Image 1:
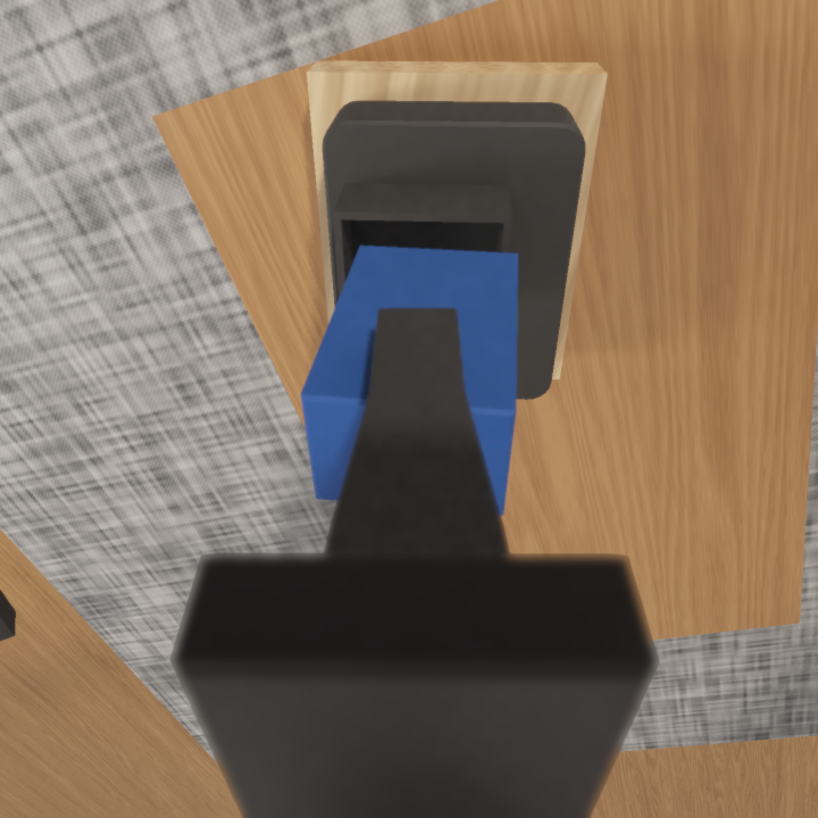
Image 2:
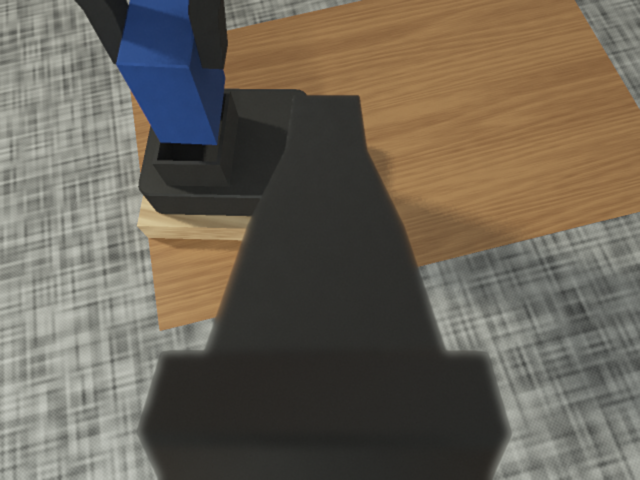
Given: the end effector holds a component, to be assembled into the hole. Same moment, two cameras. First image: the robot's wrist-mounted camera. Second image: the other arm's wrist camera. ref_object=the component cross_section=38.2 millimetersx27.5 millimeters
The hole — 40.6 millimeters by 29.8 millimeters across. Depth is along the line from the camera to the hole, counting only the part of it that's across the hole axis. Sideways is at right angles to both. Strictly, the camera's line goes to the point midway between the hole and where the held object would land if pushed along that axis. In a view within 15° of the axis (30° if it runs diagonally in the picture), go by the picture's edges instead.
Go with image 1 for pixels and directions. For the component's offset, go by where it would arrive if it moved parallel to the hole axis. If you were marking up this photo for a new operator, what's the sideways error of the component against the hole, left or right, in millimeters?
Right, 4.6 mm
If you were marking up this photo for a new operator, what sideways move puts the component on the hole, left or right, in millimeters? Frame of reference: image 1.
Left, 4.6 mm
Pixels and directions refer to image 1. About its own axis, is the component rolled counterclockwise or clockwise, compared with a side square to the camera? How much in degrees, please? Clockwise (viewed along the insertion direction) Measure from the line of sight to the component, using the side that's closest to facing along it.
8° counterclockwise
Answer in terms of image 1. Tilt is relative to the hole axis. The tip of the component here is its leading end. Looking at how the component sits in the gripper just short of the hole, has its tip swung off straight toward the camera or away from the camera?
Its tip has swung 4° toward the camera.
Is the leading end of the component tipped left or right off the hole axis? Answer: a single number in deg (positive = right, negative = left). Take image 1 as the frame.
4
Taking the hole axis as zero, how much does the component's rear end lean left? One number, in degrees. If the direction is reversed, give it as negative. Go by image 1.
4
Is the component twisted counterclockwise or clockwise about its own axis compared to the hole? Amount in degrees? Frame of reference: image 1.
0°
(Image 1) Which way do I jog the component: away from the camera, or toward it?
toward
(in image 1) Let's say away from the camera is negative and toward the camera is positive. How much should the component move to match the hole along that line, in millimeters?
+2.0 mm
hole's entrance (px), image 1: [421, 276]
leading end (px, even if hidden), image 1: [437, 297]
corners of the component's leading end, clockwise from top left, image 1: [364, 247], [514, 254], [505, 344], [369, 335]
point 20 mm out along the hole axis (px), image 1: [417, 313]
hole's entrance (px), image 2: [192, 126]
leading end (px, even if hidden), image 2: [194, 110]
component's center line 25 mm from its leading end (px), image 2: [181, 79]
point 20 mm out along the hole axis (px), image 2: [180, 101]
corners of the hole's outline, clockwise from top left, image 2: [169, 93], [226, 93], [216, 161], [156, 160]
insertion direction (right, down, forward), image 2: [0.05, 0.38, 0.92]
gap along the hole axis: 7.2 mm
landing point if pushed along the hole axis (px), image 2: [198, 118]
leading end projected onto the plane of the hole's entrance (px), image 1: [438, 284]
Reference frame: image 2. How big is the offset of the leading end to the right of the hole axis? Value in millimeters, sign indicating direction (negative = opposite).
4.1
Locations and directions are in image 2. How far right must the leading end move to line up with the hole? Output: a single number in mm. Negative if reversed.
-4.1
